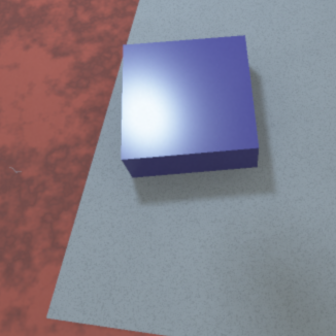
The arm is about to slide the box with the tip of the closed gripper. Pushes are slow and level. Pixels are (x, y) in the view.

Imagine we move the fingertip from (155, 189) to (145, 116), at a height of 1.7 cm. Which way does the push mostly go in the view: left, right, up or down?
up

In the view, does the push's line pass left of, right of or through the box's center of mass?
Left of it

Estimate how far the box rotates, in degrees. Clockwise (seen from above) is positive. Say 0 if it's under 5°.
34
